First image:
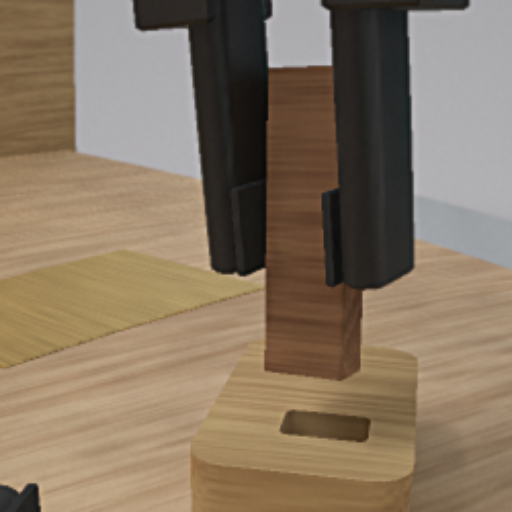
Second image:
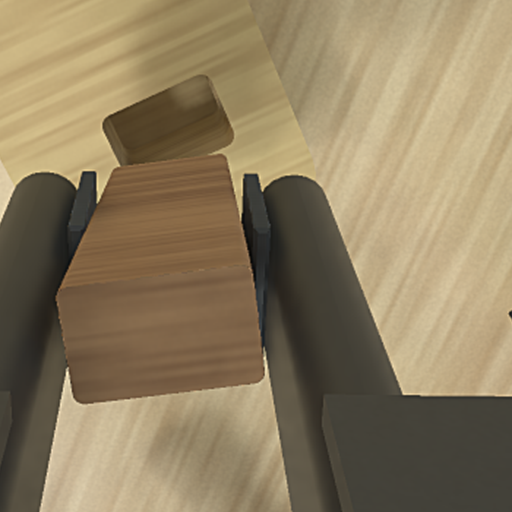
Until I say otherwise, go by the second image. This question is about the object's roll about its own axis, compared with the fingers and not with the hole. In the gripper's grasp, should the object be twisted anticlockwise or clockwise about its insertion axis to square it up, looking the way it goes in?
Clockwise
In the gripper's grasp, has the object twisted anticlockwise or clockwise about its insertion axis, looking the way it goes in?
Anticlockwise
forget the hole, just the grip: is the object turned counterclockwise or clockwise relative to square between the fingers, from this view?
counterclockwise
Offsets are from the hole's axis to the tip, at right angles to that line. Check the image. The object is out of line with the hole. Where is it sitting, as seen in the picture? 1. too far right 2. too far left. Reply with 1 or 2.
2
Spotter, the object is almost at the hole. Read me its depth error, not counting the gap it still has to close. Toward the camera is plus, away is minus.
-6.4 mm
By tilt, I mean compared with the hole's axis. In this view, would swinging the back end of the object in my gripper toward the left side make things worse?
Yes
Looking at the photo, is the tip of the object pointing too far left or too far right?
It's pointing too far right.
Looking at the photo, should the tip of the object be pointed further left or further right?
It should be pointed further left.
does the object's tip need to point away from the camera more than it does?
no
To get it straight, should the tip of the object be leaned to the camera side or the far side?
Lean it 8° to the camera side.
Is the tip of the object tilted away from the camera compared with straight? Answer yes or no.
yes
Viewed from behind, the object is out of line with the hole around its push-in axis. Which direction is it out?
Clockwise
